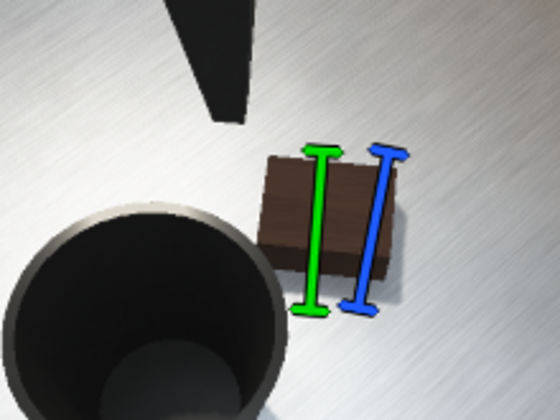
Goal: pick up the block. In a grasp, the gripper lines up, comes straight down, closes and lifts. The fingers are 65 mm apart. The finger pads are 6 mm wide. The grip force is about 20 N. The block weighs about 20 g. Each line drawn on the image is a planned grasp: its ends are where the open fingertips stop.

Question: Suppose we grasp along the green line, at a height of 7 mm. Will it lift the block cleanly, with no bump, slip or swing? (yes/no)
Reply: yes
